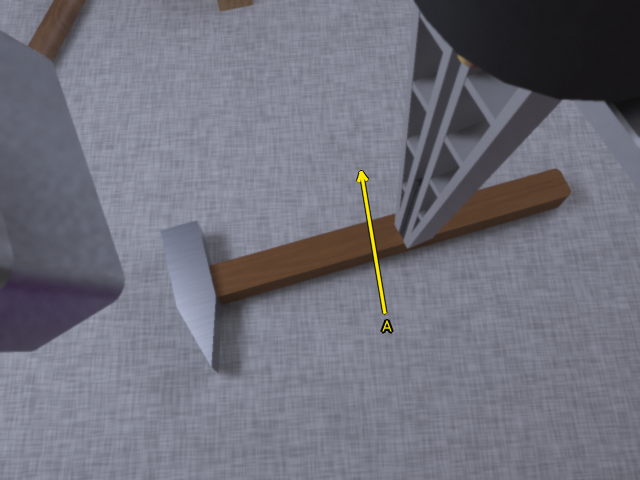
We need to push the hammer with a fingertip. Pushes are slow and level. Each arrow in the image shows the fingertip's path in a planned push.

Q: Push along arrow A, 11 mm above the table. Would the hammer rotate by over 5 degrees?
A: Yes
